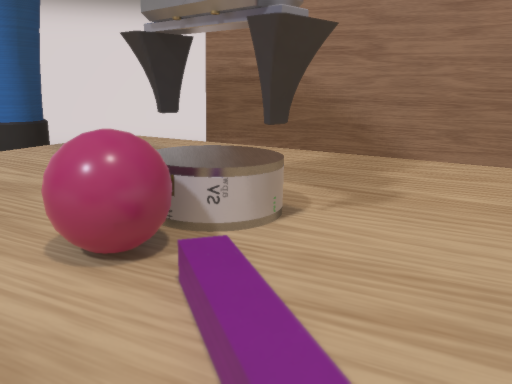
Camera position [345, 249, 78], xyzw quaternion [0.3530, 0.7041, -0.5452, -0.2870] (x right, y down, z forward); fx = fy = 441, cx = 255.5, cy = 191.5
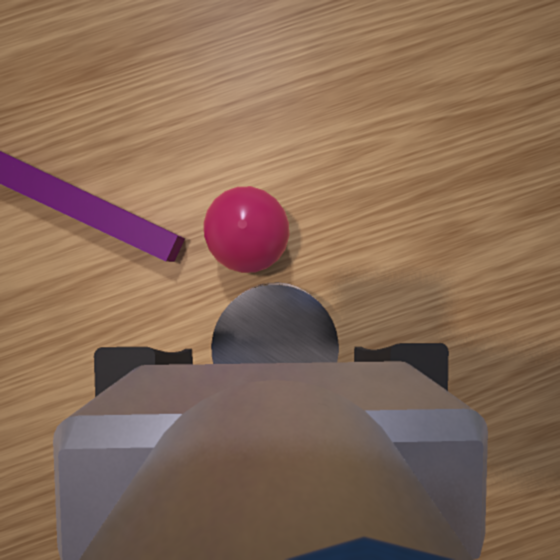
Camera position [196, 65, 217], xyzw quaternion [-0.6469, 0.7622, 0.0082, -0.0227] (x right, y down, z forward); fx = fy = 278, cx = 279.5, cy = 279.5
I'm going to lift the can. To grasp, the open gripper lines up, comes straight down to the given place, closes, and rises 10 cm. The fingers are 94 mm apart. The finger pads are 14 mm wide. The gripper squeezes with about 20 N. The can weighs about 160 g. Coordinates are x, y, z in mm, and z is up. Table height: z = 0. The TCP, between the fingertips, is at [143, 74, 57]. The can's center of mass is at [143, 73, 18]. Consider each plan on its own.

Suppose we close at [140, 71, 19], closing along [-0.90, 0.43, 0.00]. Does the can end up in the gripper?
Yes

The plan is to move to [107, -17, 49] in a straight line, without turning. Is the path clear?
Yes.

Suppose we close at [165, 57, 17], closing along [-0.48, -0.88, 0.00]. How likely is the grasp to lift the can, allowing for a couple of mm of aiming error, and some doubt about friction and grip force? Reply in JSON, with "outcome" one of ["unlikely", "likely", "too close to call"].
{"outcome": "too close to call"}
